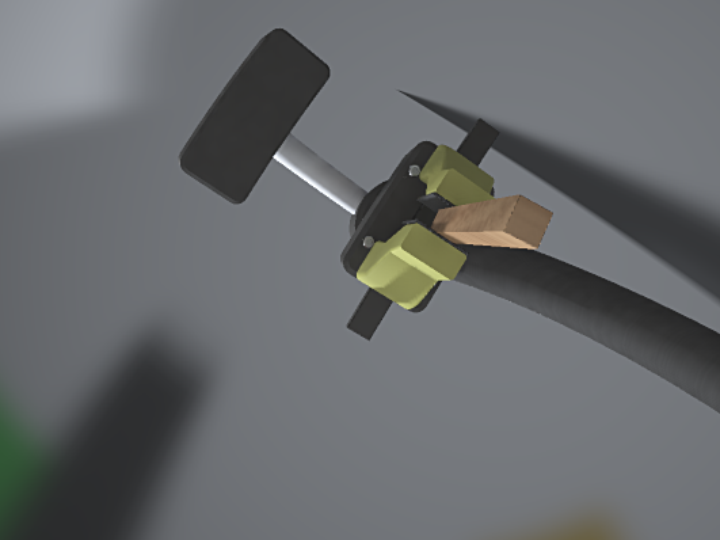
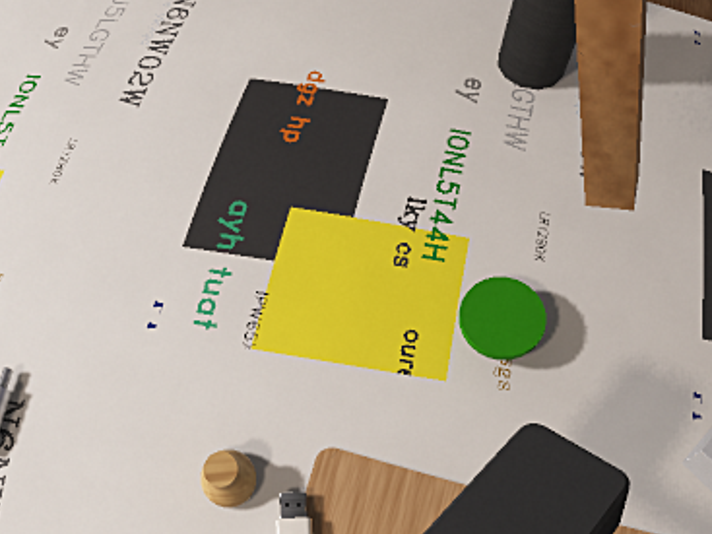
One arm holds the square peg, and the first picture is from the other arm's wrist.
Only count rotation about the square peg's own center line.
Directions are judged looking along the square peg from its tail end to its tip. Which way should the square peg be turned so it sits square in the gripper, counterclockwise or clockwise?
Counterclockwise
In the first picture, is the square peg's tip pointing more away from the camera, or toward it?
Toward
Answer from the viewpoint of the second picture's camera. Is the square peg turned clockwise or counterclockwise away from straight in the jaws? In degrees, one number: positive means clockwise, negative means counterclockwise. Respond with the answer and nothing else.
7
